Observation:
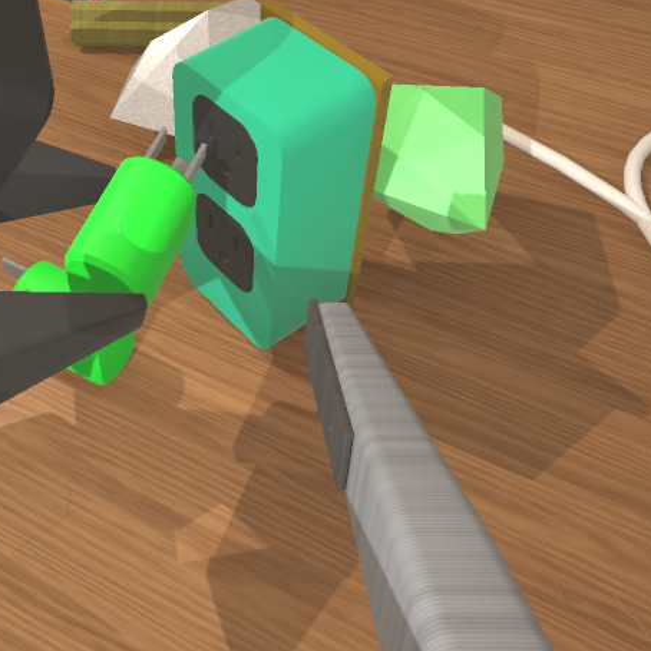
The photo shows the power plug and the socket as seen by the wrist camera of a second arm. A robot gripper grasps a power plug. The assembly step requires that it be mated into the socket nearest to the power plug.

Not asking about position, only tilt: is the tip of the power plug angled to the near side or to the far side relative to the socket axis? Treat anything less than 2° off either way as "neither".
far side
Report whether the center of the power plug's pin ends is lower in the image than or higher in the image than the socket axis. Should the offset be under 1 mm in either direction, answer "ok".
higher
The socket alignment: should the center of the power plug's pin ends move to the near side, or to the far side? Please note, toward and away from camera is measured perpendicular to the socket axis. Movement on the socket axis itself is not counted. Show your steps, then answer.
Tip at (183, 150), socket at (223, 152)
Gap along the axis ≈ 9.0 mm
Pushed straight in, it lands at (207, 137)
Its miss has a component of 7.1 px to the far side
Scale that way ≈ 1.59 px/mm
Offset = 7.1 / 1.59 = 4.5 mm
=> near side
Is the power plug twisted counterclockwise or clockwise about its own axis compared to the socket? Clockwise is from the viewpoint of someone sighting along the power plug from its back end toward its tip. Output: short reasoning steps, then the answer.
Across its tip, its midline runs from (162, 141) to (205, 159)
Matched to the socket, that would run from (162, 144) to (205, 156)
So it's rolled about 12° clockwise
=> clockwise
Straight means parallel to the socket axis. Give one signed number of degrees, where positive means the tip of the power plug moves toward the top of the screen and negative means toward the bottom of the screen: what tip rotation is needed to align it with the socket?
-27
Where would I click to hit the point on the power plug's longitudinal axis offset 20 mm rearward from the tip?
(153, 202)
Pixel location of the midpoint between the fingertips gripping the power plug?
(129, 244)
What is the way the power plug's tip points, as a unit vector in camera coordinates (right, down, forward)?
[0.45, -0.78, 0.44]
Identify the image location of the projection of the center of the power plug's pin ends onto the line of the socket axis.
(199, 165)
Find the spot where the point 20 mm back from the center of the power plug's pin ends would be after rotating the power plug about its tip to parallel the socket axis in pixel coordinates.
(128, 180)
